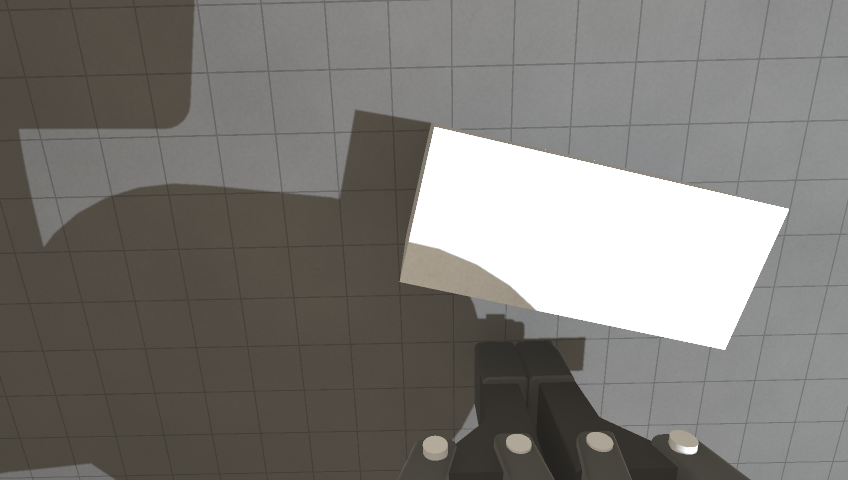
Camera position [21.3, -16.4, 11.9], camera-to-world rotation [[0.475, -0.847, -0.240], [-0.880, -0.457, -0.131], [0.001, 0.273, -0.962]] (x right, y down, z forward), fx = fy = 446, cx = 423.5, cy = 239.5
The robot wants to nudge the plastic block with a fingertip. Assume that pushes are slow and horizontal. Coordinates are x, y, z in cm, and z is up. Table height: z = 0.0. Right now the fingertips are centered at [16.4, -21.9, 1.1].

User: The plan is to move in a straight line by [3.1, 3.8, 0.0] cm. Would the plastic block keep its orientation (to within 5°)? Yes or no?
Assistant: No

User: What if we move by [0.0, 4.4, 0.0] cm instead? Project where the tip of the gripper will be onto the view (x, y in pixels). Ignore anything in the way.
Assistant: [369, 303]
